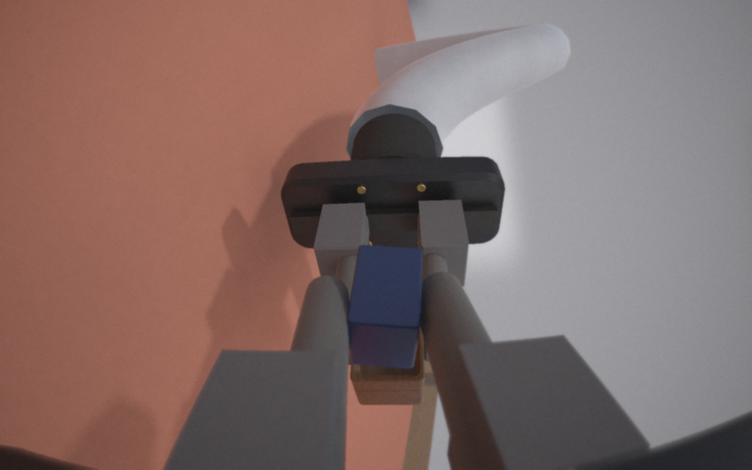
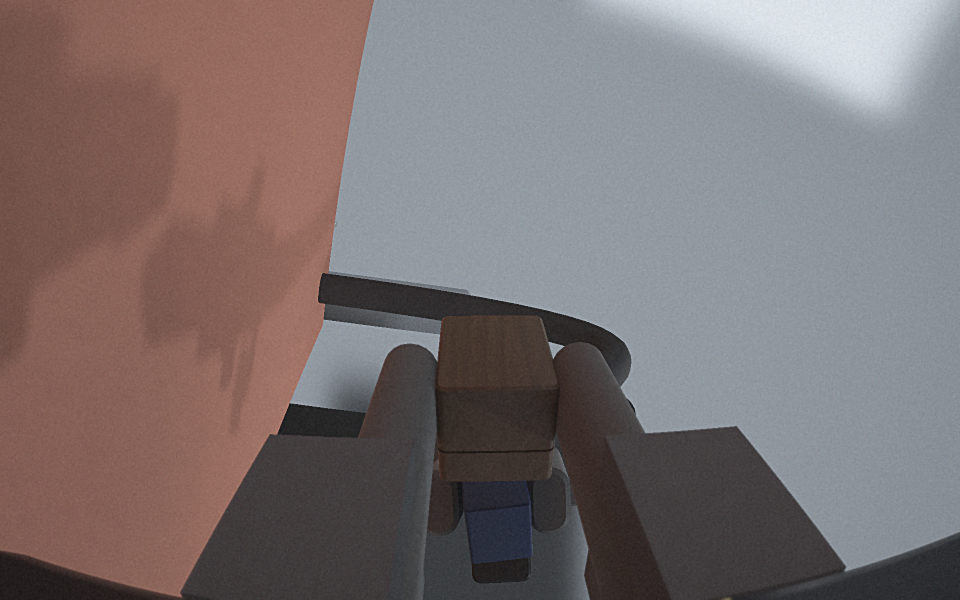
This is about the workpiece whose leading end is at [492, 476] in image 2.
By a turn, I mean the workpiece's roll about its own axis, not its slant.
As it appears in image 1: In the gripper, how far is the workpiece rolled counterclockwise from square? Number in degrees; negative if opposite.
-8
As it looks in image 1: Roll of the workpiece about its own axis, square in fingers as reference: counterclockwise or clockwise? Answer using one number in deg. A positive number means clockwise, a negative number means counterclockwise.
+8
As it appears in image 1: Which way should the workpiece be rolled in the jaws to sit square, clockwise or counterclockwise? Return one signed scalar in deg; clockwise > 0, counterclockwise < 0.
-8
